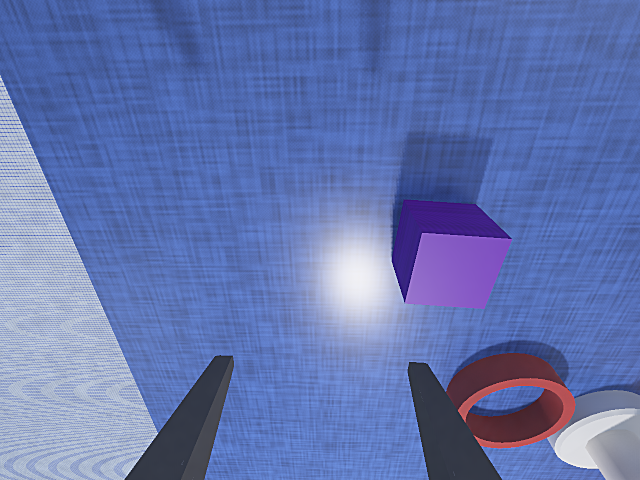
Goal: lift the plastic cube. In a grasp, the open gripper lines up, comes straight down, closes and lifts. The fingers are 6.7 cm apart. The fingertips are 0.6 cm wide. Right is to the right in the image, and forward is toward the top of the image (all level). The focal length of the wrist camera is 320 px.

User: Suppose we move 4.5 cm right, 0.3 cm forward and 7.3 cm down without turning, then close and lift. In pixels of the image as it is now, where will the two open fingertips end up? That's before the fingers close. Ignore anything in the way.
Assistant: (344, 255) and (460, 259)

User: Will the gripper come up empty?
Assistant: Yes.
